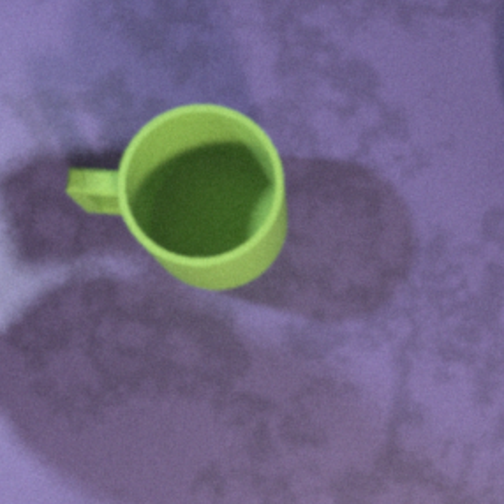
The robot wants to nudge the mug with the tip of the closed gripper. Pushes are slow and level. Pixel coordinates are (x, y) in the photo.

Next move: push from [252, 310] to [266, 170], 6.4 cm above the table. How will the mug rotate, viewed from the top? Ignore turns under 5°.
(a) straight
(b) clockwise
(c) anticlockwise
c
